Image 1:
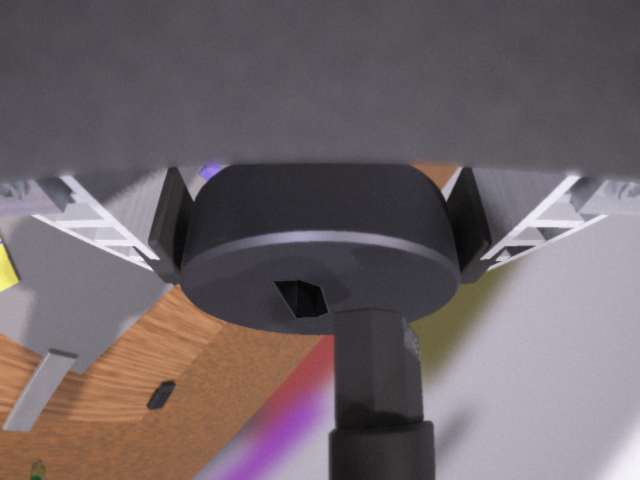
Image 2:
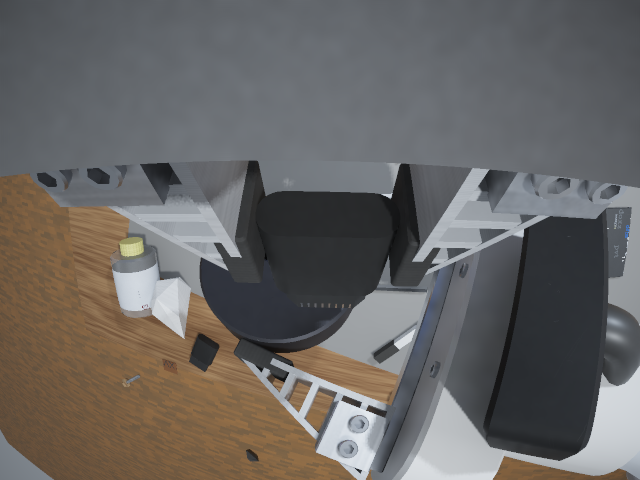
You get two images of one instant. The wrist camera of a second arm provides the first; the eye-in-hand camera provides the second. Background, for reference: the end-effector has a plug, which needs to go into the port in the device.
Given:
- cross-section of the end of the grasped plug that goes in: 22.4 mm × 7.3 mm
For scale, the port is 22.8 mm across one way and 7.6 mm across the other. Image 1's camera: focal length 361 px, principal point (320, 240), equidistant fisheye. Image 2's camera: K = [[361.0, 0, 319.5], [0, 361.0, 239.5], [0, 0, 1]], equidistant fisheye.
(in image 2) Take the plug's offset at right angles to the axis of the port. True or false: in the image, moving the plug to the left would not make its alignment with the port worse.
True
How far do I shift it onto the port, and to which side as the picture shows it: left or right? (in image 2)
10.5 mm to the left
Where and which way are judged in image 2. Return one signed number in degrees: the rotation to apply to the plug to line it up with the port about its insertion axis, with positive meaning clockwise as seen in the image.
16
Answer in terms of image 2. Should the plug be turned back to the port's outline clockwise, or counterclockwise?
clockwise
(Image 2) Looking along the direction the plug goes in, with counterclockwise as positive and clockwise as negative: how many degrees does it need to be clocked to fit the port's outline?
-16°
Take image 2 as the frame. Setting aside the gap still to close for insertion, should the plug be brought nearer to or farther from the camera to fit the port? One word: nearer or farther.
farther
